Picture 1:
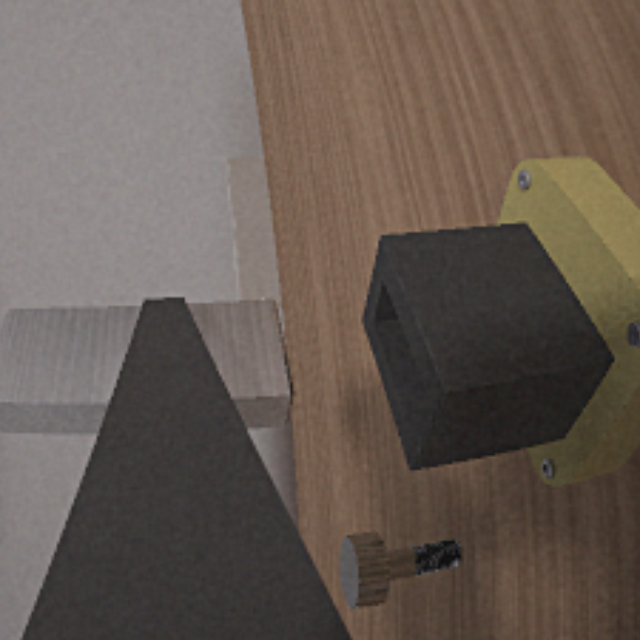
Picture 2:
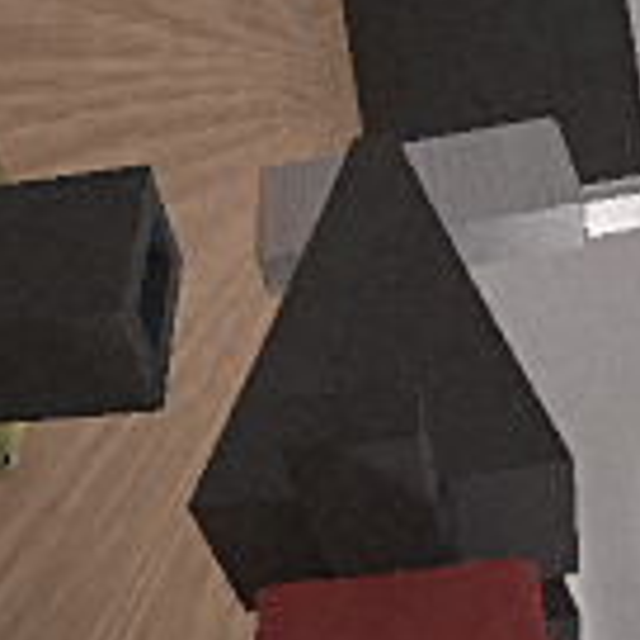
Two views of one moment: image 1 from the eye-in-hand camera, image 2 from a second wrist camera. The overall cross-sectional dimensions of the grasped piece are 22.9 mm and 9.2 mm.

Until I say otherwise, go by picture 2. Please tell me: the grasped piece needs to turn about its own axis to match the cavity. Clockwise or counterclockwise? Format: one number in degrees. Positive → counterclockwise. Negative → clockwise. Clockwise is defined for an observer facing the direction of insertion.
-1
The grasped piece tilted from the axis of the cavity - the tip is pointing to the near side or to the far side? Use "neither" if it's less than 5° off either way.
neither
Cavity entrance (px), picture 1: (396, 350)
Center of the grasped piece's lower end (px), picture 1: (283, 360)
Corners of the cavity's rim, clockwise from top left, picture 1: (383, 280), (424, 385), (408, 424), (373, 321)
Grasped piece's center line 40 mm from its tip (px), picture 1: (61, 368)
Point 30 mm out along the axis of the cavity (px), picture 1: (227, 366)
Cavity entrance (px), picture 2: (155, 282)
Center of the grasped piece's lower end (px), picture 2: (262, 232)
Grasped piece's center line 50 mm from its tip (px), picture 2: (561, 180)
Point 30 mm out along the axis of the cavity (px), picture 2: (331, 259)
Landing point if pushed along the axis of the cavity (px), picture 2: (151, 247)
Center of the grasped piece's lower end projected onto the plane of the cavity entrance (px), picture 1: (385, 349)
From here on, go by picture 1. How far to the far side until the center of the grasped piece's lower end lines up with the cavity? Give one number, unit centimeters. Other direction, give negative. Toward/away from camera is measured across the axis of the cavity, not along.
-0.59
